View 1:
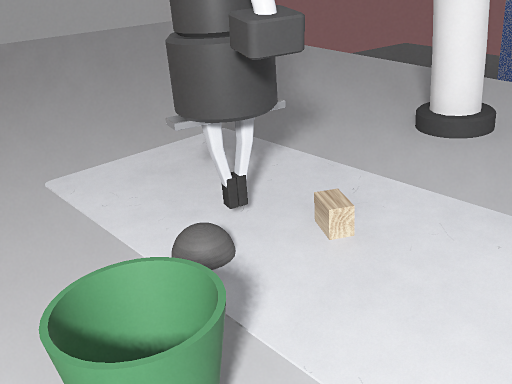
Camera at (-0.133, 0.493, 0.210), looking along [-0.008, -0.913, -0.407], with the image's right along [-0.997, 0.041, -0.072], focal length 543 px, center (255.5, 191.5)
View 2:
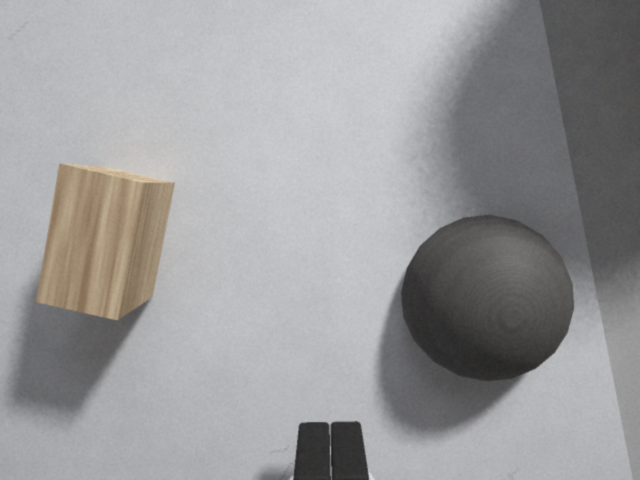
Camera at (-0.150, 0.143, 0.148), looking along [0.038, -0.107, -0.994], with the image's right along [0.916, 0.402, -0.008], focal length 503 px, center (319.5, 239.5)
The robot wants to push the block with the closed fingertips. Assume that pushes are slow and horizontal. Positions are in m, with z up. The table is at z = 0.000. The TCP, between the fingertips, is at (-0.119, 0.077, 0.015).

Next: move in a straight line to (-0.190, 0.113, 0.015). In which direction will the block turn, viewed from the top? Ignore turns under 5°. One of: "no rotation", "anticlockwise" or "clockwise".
anticlockwise

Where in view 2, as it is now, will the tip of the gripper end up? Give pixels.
(140, 223)

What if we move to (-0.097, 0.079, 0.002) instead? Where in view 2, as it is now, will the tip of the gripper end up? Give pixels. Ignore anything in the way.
(398, 443)

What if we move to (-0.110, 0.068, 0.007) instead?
(346, 468)
